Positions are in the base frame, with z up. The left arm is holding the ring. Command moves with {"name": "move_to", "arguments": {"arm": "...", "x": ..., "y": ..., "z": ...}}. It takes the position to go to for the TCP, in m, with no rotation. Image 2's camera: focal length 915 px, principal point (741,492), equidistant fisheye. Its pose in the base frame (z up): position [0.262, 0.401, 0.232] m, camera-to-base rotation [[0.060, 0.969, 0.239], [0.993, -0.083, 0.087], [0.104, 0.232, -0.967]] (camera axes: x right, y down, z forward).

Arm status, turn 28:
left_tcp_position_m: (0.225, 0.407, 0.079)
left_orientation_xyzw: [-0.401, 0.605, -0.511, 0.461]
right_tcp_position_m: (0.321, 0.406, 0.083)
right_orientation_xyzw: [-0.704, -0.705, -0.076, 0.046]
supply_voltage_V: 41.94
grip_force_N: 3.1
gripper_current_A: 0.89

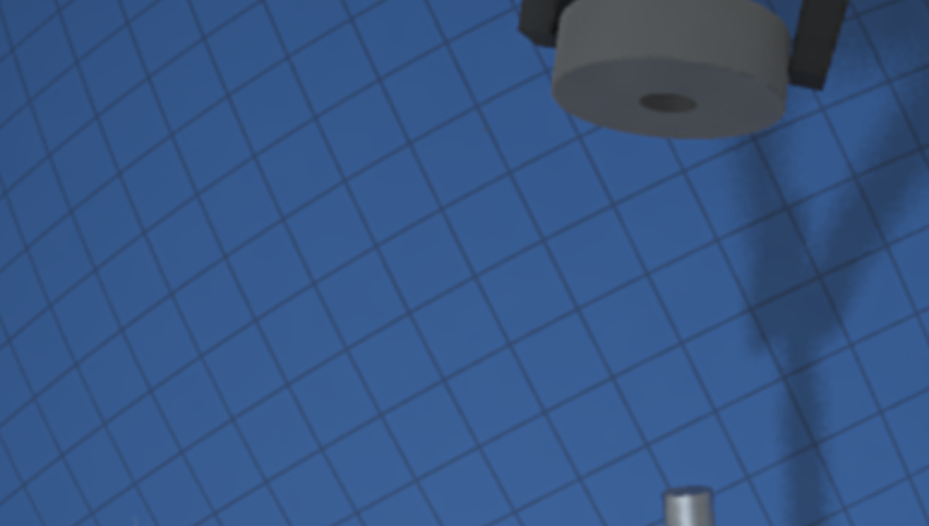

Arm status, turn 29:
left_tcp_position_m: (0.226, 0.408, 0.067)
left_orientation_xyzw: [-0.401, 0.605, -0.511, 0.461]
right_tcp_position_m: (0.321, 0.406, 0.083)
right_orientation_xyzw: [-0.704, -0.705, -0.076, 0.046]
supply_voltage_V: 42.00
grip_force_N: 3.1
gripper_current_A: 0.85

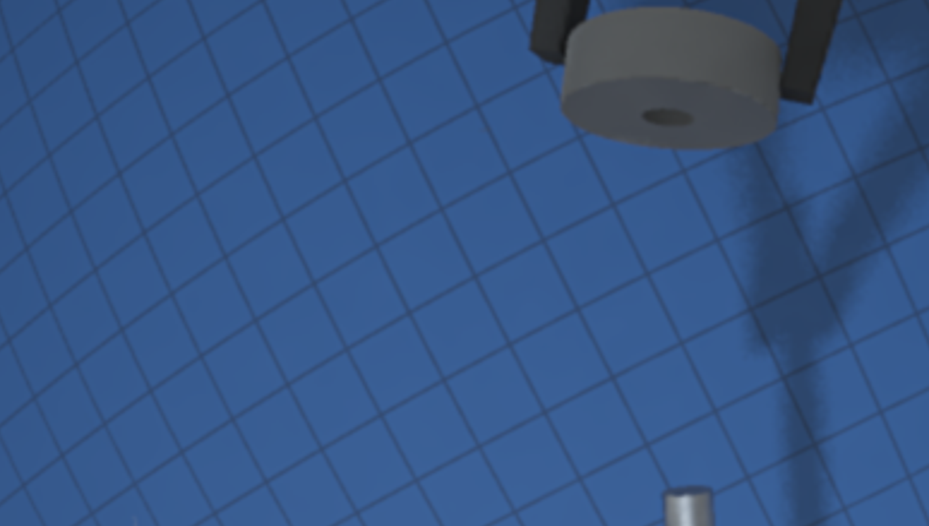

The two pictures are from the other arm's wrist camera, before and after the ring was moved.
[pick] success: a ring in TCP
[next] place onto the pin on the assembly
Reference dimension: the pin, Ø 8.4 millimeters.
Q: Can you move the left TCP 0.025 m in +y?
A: {"name": "move_to", "arguments": {"arm": "left", "x": 0.226, "y": 0.433, "z": 0.067}}
